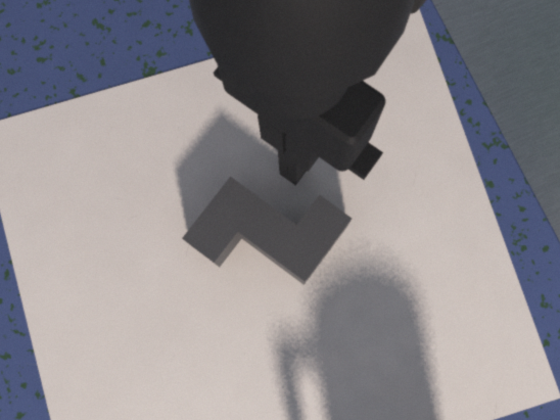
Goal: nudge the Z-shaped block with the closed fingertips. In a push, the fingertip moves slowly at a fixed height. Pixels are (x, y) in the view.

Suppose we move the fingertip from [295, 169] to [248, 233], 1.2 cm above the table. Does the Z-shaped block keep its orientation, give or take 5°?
No.
